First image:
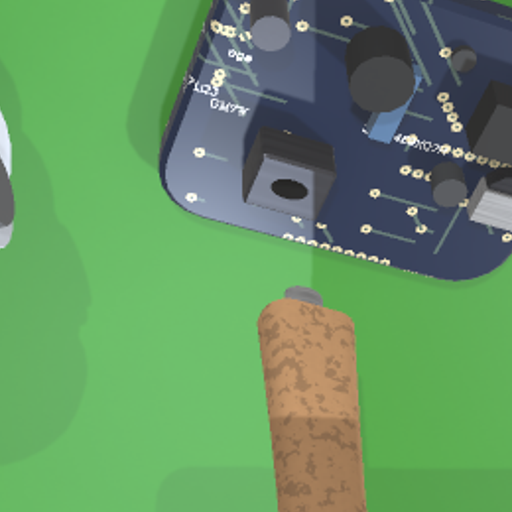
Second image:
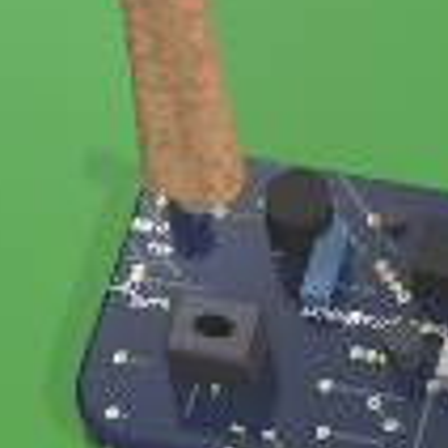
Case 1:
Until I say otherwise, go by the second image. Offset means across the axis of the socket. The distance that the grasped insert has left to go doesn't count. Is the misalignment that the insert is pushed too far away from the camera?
Yes
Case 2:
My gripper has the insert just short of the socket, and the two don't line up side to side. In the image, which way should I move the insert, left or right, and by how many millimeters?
Left, 0.6 mm
